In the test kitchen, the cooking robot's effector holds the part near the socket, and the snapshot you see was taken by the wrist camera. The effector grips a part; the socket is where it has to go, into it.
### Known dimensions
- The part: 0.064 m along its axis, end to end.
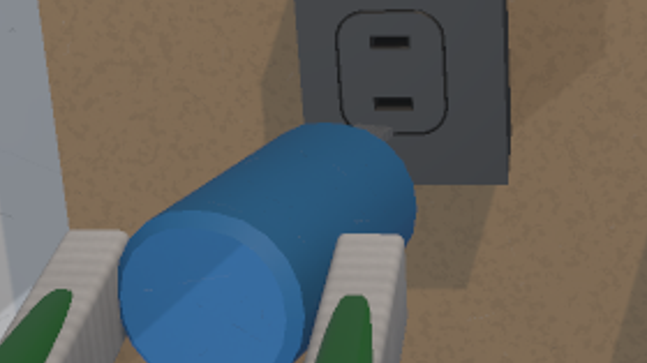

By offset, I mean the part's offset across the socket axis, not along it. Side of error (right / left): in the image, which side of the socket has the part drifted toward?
Right
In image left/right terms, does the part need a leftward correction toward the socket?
Yes
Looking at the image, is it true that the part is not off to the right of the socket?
No
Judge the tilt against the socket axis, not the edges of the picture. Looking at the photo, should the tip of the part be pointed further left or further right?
It should be pointed further left.
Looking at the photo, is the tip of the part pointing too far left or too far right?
It's pointing too far right.
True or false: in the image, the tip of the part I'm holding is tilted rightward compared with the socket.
True
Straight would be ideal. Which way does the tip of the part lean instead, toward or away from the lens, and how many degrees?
Away from the lens, 6°
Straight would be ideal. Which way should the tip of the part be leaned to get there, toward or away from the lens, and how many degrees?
Toward the lens, 6°
